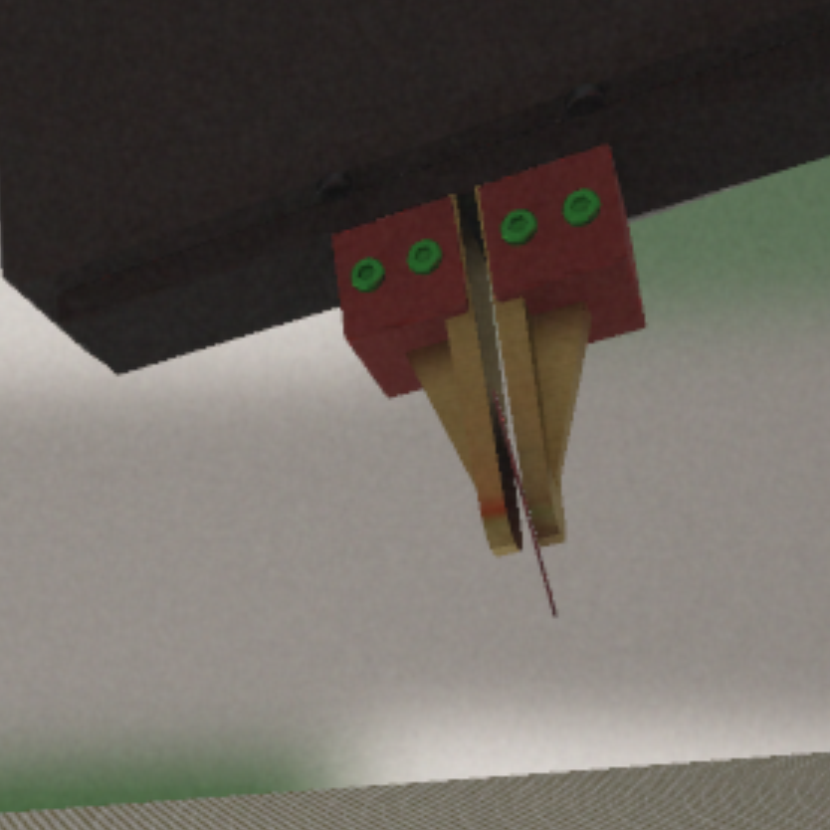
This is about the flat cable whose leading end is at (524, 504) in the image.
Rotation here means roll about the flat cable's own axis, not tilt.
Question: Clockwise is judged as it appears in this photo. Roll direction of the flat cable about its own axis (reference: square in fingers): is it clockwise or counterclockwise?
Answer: counterclockwise
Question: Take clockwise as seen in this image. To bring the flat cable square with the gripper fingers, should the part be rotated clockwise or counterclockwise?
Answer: clockwise
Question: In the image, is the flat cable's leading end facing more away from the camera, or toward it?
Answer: toward
